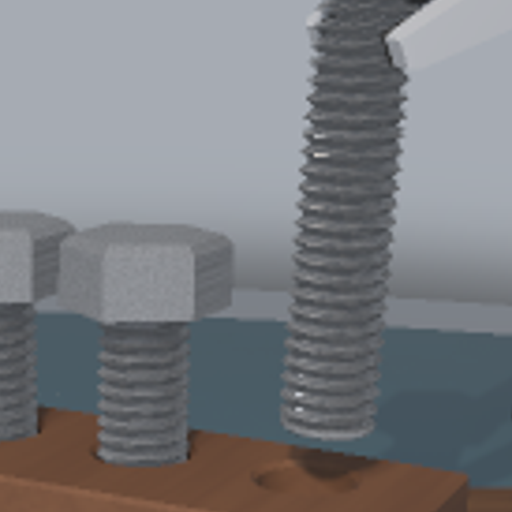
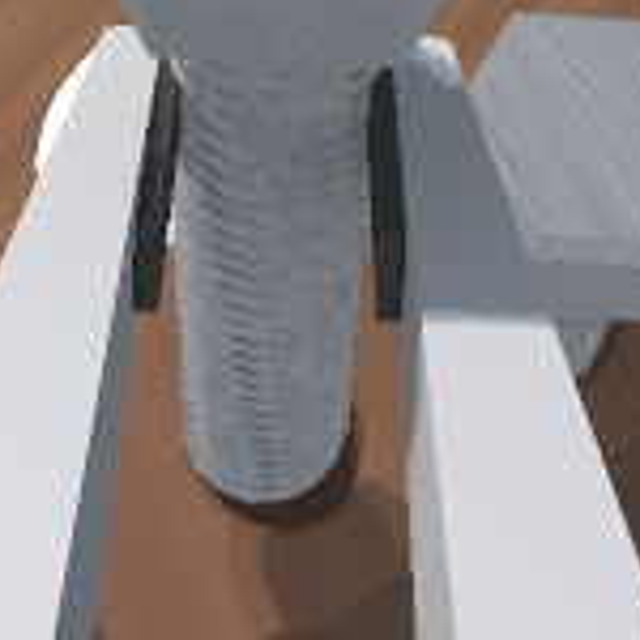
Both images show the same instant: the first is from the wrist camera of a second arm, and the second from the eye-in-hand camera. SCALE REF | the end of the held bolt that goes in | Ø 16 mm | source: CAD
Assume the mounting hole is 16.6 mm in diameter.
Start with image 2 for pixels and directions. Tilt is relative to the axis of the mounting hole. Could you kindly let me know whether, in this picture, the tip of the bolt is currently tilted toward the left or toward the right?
The tip is tilted toward the right.
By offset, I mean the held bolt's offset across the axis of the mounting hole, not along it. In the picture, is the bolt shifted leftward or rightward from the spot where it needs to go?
It's shifted leftward.
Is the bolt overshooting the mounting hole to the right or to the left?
left
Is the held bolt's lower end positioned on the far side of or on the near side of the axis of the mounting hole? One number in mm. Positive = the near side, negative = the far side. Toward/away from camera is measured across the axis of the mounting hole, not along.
2.2
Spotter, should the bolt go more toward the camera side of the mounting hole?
No
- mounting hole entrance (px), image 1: [306, 477]
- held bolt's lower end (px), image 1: [327, 426]
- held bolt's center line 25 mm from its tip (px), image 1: [340, 275]
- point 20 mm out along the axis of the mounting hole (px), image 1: [312, 358]
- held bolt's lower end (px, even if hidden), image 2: [264, 418]
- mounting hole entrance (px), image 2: [281, 436]
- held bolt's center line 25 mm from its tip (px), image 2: [268, 302]
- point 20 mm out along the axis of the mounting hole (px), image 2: [296, 351]
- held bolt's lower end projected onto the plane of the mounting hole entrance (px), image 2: [258, 454]
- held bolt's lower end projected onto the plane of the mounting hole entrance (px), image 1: [324, 479]
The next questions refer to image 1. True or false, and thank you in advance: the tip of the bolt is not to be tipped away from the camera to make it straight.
True
